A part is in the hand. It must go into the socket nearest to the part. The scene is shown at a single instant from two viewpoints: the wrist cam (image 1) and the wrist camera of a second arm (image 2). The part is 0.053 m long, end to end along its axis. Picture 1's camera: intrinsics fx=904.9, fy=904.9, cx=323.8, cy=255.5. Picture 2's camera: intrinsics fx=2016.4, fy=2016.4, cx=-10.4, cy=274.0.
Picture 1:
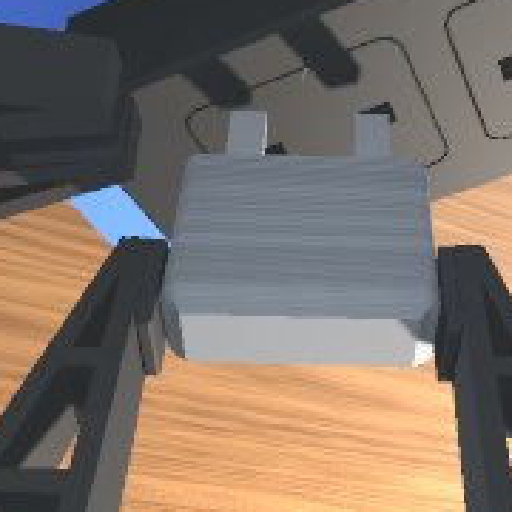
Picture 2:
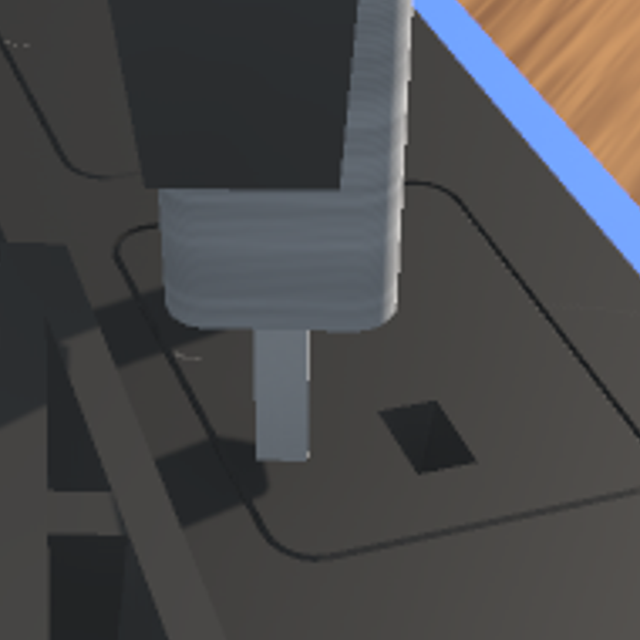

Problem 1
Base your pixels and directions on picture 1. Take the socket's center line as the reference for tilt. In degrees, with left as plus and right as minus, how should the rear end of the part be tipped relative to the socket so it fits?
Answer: -5.5°
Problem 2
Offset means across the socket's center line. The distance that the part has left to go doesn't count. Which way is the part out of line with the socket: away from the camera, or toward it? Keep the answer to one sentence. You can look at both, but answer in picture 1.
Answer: It is out of line toward the camera.
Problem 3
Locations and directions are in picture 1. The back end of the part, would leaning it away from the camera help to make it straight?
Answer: Yes
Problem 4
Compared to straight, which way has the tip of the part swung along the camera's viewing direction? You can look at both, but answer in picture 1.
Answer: Away from the camera
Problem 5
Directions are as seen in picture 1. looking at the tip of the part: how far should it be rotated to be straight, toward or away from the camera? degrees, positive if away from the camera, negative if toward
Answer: -6.8°
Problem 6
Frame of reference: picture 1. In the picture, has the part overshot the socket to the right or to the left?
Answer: It has overshot to the left.
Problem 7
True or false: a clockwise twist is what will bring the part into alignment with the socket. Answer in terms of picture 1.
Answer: False
